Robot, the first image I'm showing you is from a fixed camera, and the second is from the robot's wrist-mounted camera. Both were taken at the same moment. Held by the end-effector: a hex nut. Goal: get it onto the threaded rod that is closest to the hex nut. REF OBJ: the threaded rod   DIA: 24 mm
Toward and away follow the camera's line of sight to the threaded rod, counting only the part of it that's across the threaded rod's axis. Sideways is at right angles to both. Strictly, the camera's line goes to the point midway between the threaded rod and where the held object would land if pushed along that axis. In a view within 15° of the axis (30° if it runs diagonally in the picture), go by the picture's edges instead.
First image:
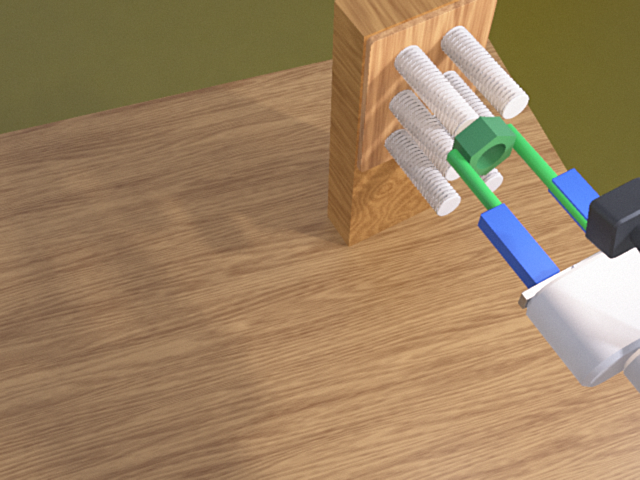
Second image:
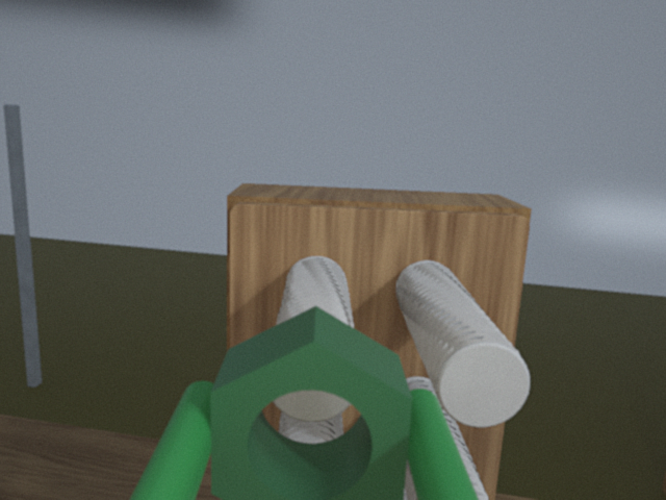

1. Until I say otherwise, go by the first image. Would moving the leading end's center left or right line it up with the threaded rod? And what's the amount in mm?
0 mm
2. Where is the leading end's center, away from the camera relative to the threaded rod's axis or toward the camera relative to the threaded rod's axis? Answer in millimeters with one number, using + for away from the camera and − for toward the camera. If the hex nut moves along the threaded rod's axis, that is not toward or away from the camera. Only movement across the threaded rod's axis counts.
0
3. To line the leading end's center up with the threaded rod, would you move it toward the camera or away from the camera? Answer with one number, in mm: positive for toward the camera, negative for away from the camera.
0
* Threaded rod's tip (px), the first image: (468, 129)
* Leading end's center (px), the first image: (474, 136)
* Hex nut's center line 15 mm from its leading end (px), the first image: (486, 151)
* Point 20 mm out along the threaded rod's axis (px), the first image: (484, 148)
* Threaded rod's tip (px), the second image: (312, 380)
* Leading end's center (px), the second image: (312, 396)
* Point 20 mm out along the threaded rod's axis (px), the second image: (310, 424)
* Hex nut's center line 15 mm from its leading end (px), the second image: (310, 432)
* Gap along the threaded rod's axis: 8 mm
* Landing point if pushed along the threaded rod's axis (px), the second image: (312, 380)
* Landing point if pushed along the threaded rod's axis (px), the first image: (468, 129)
